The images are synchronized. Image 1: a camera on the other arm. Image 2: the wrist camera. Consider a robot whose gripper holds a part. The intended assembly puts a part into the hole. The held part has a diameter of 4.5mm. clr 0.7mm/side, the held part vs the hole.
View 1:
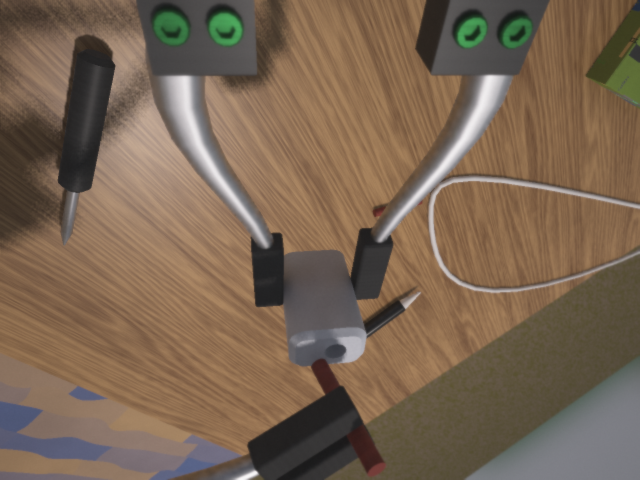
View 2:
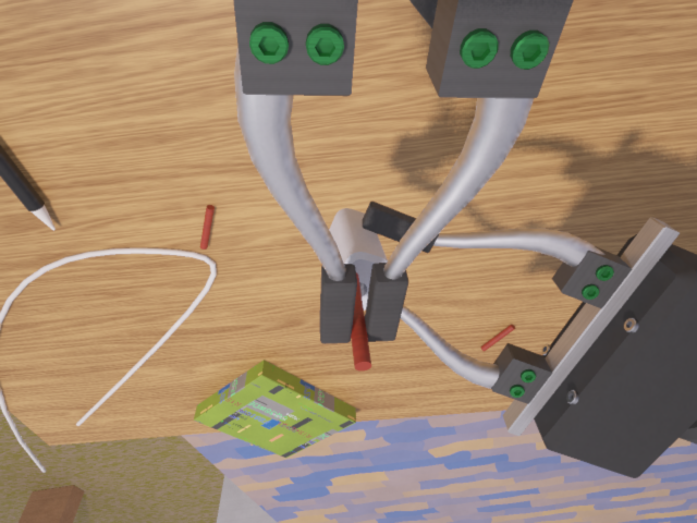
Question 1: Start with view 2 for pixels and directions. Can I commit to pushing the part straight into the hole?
Not yet. Swing the part's rear end 5 degrees right and 15 degrees closer to the camera, pivoting on its tip. Move the part 1 mm right and 6 mm farther from the camera. Then guide it straight in.
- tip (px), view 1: (318, 364)
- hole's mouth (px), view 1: (335, 351)
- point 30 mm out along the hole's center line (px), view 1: (359, 466)
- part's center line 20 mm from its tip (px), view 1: (353, 427)
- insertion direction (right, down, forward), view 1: [-0.14, -0.61, 0.78]
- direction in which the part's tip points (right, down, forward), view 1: [-0.40, -0.51, 0.76]
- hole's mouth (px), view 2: (357, 290)
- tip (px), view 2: (351, 276)
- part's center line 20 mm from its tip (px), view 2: (358, 331)
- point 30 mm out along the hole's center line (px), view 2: (374, 355)
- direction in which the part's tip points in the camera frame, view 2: [-0.09, -0.72, 0.68]
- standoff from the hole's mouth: 1 mm
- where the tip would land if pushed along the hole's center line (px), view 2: (351, 275)
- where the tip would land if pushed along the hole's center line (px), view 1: (318, 362)
